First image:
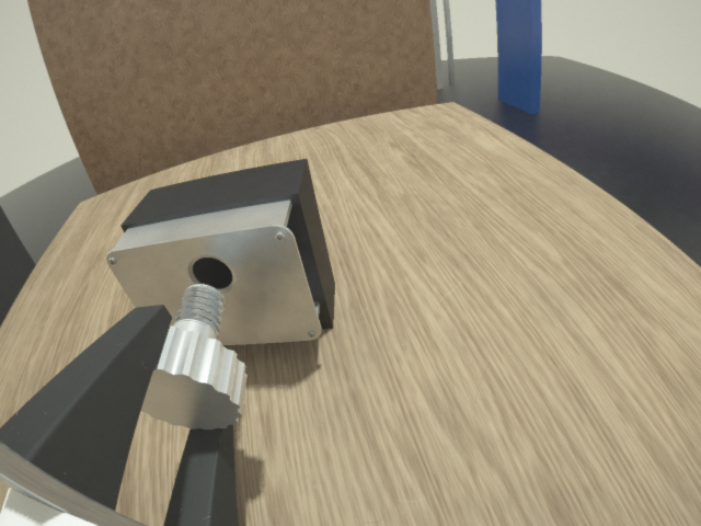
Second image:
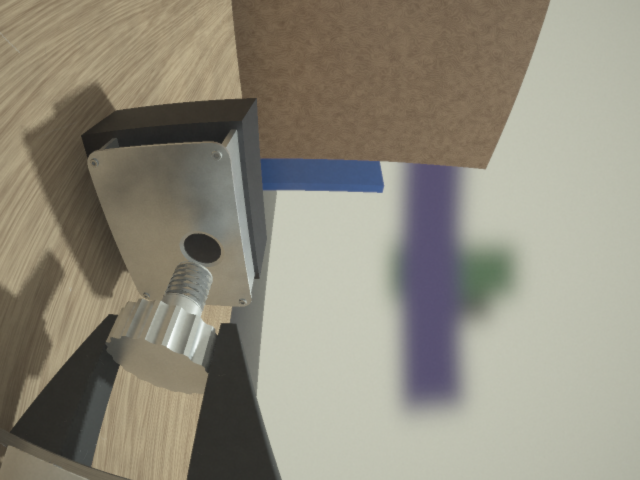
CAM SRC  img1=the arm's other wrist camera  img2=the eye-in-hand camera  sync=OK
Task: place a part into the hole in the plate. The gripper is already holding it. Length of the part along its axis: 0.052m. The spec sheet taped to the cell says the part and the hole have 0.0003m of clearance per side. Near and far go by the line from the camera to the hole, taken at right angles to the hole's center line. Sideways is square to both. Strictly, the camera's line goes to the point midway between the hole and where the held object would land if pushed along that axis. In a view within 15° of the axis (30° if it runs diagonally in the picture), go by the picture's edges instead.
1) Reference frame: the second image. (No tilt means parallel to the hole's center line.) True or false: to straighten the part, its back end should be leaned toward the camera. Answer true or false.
true
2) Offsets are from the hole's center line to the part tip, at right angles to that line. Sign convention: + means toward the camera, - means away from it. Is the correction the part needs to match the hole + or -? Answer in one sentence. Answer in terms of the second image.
The correction is +.
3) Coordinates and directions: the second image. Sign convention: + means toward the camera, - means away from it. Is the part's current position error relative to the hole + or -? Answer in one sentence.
The error is -.
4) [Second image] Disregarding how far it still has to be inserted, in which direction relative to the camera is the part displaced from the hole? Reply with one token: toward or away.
away
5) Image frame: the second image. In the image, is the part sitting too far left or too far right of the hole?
Right
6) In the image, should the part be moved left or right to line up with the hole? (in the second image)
Left
